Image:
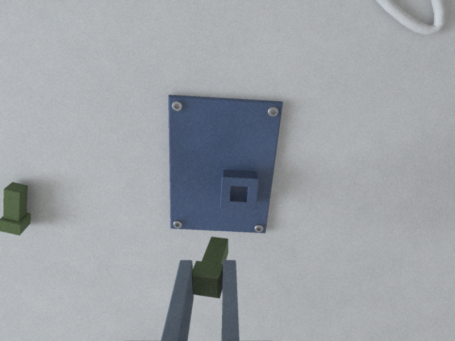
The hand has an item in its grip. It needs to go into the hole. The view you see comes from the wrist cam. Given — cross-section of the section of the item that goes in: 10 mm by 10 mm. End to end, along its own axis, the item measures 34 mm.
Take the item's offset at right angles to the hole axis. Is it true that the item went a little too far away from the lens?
Yes
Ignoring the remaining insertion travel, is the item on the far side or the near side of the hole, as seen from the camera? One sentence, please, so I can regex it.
It is on the far side.
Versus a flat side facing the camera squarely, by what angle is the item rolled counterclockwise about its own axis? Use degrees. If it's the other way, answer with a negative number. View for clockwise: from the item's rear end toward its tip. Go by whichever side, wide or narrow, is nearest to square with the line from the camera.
16
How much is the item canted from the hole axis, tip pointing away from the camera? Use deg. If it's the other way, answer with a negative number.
1
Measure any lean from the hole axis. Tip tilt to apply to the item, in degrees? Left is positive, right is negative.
+11°
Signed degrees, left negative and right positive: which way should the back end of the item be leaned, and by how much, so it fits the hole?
+11°
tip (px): (219, 244)
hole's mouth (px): (239, 194)
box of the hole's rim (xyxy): [229, 186, 248, 202]
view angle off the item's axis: 39°
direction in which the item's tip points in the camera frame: [0.19, -0.41, 0.89]
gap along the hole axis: 31.4 mm
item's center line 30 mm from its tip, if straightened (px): (218, 282)
